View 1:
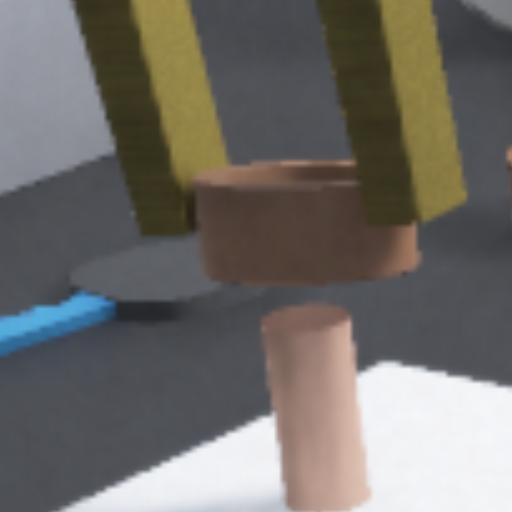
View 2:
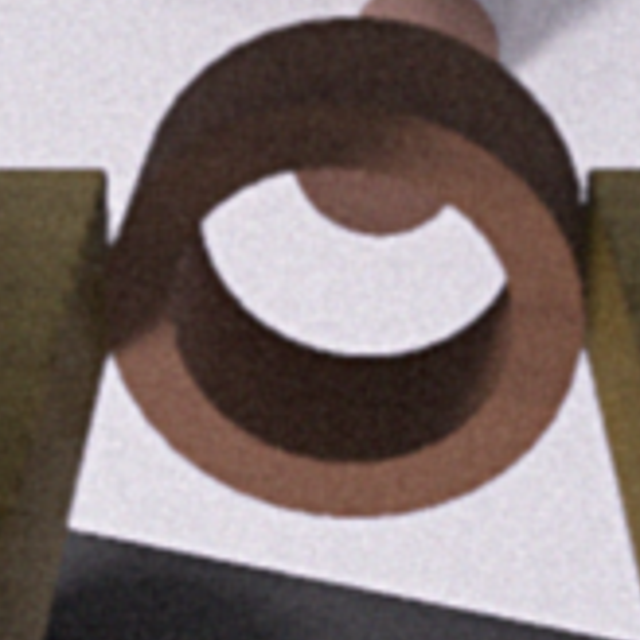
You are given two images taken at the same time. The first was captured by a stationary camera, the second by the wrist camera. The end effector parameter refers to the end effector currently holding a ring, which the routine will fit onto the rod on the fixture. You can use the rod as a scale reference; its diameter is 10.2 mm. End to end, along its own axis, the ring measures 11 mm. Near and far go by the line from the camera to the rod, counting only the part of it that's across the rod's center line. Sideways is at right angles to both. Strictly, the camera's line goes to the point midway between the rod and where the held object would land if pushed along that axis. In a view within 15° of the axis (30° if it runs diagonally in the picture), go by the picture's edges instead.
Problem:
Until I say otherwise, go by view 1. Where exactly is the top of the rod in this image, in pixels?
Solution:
[305, 318]

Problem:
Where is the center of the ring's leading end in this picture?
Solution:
[310, 269]

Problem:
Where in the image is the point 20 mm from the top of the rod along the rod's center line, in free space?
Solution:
[284, 156]

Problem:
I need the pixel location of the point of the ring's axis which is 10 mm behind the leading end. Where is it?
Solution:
[304, 185]

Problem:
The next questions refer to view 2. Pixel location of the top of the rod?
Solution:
[376, 154]

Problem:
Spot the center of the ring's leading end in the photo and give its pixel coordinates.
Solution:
[360, 217]

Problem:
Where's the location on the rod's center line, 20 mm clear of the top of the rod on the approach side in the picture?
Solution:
[322, 272]

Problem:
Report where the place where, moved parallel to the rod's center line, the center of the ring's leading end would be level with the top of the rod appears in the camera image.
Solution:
[373, 187]

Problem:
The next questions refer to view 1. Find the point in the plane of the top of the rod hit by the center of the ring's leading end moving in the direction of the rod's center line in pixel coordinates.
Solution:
[316, 313]

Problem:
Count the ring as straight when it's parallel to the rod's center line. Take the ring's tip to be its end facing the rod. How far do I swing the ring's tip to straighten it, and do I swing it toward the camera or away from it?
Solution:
9.5°, away from the camera

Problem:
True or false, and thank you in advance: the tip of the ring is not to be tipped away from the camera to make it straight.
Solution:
False

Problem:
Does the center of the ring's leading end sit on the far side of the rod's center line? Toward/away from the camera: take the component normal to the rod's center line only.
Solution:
Yes

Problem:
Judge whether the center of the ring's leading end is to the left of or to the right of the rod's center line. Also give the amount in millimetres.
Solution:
Right, 1 mm

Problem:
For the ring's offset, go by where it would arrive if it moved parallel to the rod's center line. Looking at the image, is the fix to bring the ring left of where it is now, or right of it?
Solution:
The fix is to bring it left.

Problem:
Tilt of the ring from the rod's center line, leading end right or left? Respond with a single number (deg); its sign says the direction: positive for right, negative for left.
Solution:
-3.3

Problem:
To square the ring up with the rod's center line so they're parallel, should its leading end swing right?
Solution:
Yes

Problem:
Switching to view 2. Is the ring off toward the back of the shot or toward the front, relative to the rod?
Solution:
Toward the back

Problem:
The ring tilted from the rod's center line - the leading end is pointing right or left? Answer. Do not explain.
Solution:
Left
